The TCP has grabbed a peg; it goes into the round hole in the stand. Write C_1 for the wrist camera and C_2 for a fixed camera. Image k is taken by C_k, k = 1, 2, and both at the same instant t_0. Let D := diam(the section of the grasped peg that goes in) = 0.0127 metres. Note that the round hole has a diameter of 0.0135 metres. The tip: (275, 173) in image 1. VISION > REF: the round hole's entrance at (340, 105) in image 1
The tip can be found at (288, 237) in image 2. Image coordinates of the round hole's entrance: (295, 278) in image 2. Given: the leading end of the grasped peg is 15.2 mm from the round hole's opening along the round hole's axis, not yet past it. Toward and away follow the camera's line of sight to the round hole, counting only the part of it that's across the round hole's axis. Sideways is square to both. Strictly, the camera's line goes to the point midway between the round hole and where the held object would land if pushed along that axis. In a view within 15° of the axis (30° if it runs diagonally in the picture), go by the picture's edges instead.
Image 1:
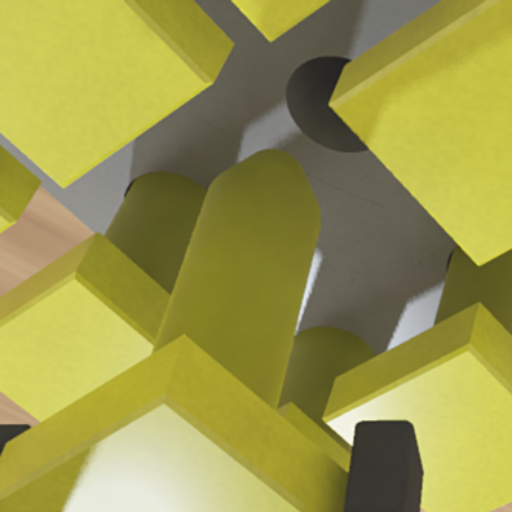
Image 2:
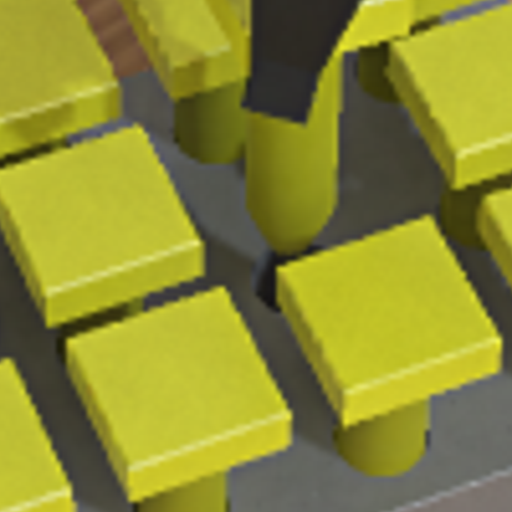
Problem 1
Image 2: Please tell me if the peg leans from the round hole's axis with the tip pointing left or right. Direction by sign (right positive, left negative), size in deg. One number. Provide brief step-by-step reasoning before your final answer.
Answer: Tip at (288, 237)
20 mm back along its center line: (291, 140)
If it were straight, that would be at (289, 149)
The difference has a component of 1.9 px right
At about 7.24 px/mm, that's 1.9 / 7.24 = 0.3 mm
Its tail end leans asin(0.3 / 20) = 1° that way, so its tip points left
So: -1
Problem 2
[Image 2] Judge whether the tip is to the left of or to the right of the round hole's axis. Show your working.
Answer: Tip at (288, 237), round hole at (295, 278)
Gap along the axis ≈ 15.2 mm
Pushed straight in, it lands at (288, 300)
Its miss has a component of 7.3 px left
Scale that way ≈ 6.79 px/mm
Offset = 7.3 / 6.79 = 1.1 mm
So: left
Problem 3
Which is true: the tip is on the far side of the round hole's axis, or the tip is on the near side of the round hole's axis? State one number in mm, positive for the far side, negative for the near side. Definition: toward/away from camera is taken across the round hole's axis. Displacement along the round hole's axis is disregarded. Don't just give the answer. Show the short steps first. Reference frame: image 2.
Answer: Image 2: tip at (288, 237), round hole at (295, 278)
Image 1: tip at (275, 173), round hole at (340, 105)
Let g be the gap along the axis, d the offset away from image 2's camera, and s the offset to the right in image 2
s ≈ -1.1 mm
In image 2 it looks 5.8 mm out along the axis: 0.59 g + 0.8 d = 5.8
In image 1 it looks 10.1 mm out along the axis: 0.58 g - 0.5 d + 0.64 s = 10.1
Solving: g = 15.2 mm, d = -4.0 mm
So: -4.0
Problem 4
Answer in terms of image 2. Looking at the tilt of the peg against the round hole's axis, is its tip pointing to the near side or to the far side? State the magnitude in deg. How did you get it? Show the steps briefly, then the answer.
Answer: If it were straight, the peg would be seen about 37° from end-on
It's seen about 42° from end-on
Its tail end leans 42 - 37 = 5° to the far side, so its tip points to the near side
So: 5° to the near side
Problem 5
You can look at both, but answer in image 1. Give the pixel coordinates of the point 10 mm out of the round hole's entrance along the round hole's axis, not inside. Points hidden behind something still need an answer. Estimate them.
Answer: (321, 151)
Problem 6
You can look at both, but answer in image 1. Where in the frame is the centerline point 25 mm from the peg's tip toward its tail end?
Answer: (234, 312)
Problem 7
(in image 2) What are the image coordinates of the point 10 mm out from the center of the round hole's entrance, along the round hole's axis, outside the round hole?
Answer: (296, 237)
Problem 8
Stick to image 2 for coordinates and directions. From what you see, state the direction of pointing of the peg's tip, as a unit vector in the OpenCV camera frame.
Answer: [-0.01, 0.67, 0.75]
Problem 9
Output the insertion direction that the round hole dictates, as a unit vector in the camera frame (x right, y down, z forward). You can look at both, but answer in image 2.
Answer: [0.00, 0.60, 0.80]
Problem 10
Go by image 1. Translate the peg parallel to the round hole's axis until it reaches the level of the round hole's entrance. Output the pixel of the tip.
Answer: (306, 102)
